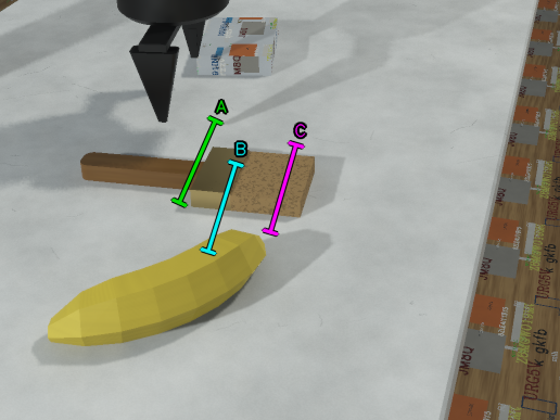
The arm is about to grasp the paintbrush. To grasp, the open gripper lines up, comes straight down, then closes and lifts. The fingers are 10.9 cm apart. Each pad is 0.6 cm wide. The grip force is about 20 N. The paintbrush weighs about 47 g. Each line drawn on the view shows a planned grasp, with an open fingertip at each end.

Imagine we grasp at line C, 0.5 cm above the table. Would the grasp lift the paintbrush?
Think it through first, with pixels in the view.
Open fingertips: (270, 232) and (296, 144)
Way in: clear.
The fingers overlap it by 0.7 cm from their tips.
Width at the pads: 5.6 cm
Once gripped, the pads press on it head-on.
Weight: about 47 g
Center of mass: (216, 177), 4.6 cm horizontally from the middle of where it's gripped
The pads can hold that.
Answer: Yes.
